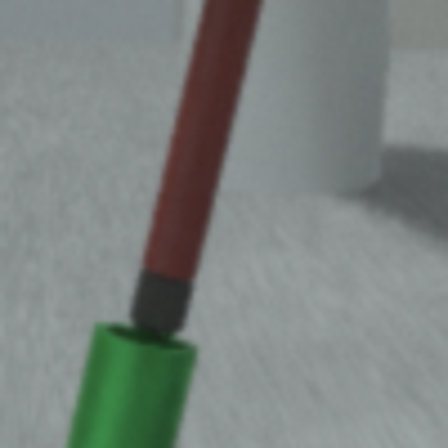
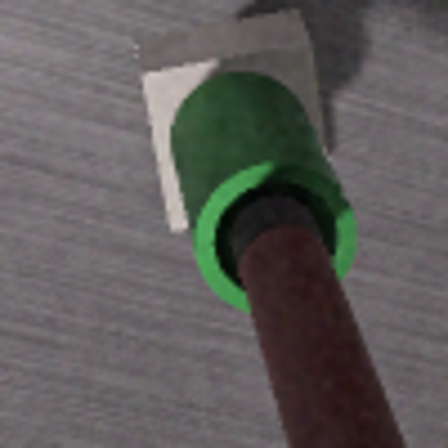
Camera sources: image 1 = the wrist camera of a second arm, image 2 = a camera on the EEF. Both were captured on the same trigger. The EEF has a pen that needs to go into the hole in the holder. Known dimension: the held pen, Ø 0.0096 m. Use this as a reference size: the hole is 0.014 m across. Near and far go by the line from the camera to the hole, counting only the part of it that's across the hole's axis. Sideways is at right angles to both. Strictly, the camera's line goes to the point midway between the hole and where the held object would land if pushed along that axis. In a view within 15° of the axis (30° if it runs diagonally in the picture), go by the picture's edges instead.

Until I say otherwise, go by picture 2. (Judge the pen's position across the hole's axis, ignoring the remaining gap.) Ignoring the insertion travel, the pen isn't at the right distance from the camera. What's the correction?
Move it farther from the camera.
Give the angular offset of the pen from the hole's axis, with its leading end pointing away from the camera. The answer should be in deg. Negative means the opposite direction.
0
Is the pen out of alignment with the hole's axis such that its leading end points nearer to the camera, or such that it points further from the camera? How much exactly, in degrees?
0 degrees
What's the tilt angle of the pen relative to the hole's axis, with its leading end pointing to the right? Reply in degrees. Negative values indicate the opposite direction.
0
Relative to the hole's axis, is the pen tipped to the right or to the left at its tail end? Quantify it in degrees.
0 degrees
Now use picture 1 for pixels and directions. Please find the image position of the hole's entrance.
(146, 337)
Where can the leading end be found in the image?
(155, 328)
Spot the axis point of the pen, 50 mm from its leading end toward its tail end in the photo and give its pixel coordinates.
(224, 36)
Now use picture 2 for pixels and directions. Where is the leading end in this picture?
(273, 233)
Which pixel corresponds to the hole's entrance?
(276, 240)
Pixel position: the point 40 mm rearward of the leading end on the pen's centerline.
(330, 400)
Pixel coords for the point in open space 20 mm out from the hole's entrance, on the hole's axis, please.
(302, 315)
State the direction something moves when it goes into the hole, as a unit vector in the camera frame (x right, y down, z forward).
[0.02, -0.44, 0.90]
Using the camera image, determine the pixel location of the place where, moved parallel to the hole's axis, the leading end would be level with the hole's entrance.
(271, 228)
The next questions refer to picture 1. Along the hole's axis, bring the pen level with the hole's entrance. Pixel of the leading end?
(152, 337)
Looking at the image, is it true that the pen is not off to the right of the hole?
No
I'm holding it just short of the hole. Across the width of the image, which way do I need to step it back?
To the left.
